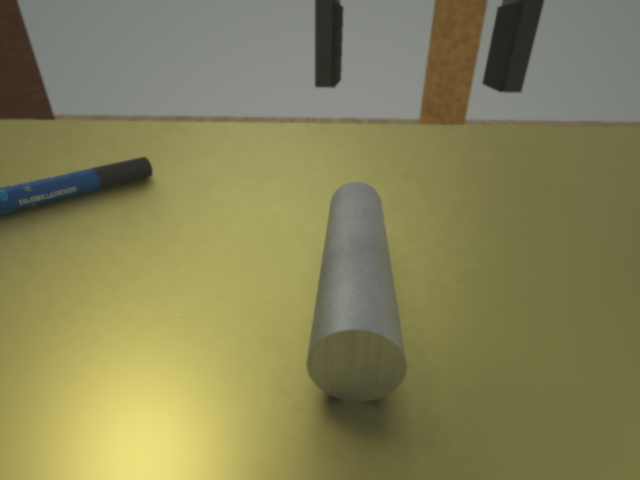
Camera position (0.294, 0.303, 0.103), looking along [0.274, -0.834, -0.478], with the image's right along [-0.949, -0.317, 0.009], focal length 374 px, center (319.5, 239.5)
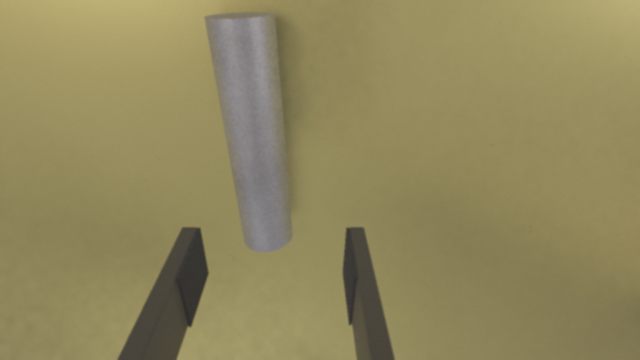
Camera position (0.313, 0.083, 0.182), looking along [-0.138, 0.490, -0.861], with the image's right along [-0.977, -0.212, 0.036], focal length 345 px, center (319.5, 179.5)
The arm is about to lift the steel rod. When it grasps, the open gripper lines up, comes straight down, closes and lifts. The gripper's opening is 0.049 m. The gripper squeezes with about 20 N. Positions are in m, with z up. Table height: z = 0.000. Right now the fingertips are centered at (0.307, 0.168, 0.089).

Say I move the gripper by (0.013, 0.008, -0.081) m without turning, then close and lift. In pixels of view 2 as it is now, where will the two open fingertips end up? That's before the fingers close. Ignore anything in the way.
(216, 159) and (304, 160)

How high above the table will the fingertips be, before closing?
0.007 m

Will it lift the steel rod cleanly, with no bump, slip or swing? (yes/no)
yes

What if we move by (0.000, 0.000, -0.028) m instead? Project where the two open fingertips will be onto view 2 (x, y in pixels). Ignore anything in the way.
(221, 205) and (337, 206)

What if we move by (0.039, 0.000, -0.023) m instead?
(118, 197) and (244, 198)
